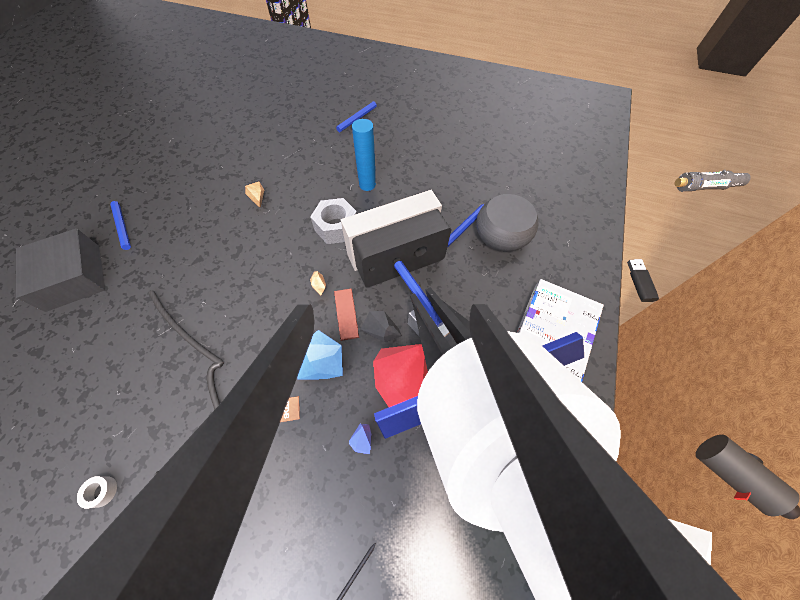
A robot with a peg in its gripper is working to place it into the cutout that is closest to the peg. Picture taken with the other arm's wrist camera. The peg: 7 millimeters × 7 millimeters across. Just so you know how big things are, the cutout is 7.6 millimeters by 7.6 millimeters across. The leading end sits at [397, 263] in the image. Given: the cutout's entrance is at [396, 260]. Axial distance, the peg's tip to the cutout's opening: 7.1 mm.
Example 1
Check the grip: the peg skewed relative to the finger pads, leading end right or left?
Left
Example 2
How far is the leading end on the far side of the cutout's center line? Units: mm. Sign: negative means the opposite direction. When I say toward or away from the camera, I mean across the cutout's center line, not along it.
-5.4
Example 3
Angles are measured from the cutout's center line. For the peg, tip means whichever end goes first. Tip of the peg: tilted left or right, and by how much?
Left by 7°
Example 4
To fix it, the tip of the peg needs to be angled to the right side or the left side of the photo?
It needs to be angled to the right side.
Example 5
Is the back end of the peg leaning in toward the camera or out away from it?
away
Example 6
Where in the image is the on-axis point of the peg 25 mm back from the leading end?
[413, 286]
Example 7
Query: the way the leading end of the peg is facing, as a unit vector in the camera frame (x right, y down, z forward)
[-0.51, -0.77, 0.38]
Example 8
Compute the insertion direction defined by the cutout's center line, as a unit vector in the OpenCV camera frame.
[-0.40, -0.82, 0.41]
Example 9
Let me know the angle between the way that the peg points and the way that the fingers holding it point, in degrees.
40
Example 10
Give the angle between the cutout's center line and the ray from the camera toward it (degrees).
59
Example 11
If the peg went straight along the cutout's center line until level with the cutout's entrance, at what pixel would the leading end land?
[394, 257]
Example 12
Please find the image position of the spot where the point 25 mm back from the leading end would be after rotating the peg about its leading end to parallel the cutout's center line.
[410, 287]
